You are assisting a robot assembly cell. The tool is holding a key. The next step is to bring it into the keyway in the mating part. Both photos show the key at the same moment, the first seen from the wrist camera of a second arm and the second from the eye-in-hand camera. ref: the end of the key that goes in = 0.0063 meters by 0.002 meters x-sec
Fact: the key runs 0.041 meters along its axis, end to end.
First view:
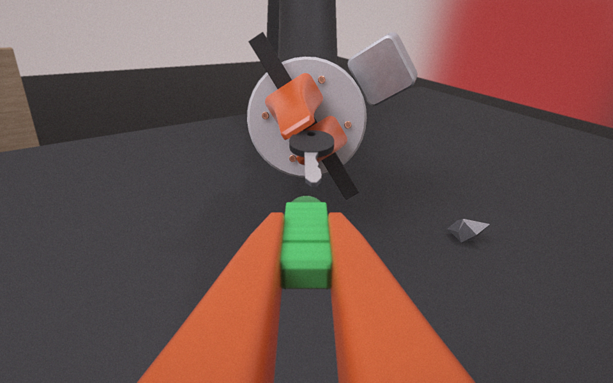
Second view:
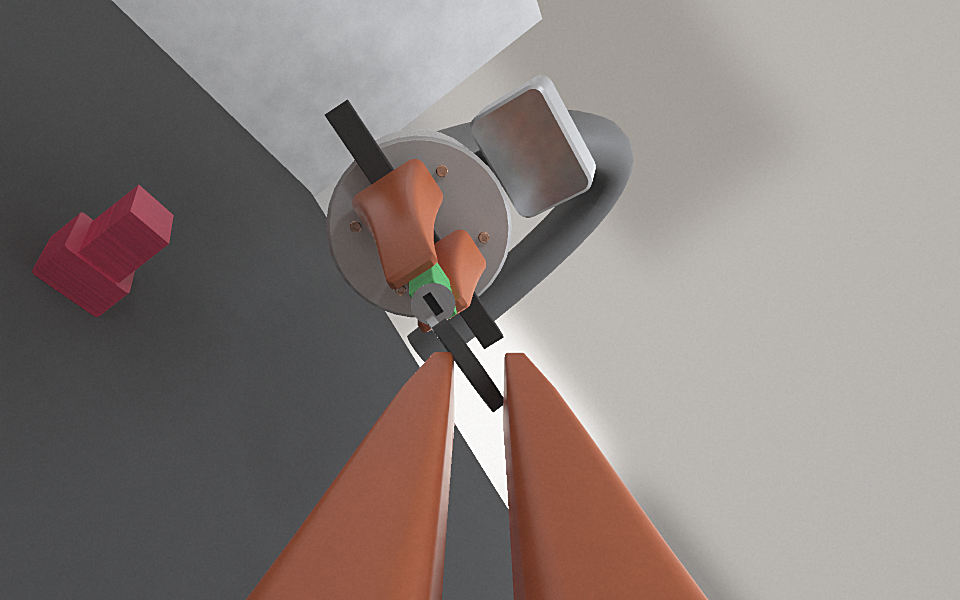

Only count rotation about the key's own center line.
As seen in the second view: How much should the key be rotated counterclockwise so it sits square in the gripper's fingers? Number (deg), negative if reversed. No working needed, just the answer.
-32.7
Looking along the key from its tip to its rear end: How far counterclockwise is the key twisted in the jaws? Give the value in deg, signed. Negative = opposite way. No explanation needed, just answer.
-32.7
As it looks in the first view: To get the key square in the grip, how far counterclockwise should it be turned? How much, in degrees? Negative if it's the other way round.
32.7
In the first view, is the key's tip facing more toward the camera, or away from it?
Toward
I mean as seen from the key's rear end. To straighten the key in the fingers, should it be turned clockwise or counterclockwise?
Clockwise
